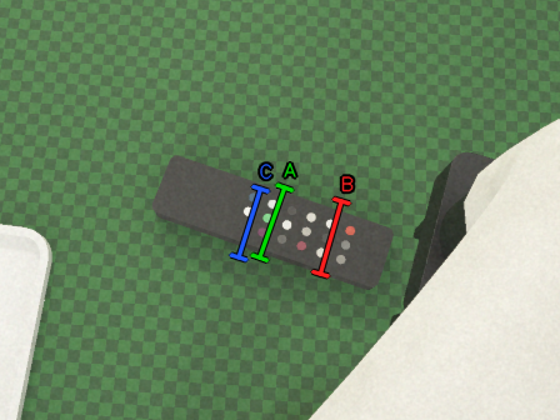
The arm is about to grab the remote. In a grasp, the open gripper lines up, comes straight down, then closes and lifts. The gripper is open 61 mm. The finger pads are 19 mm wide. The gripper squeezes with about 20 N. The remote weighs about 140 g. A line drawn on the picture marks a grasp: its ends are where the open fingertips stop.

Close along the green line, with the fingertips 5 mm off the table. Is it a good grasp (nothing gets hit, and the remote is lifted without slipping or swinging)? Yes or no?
Yes
